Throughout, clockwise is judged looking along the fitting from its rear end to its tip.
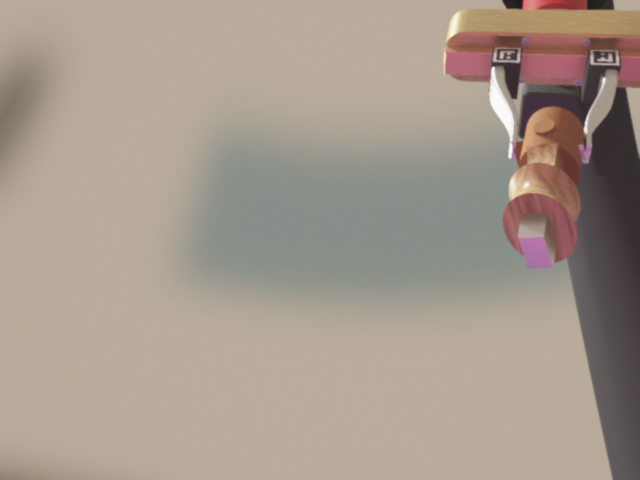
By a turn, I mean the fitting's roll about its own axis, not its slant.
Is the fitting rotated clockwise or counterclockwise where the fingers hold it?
clockwise
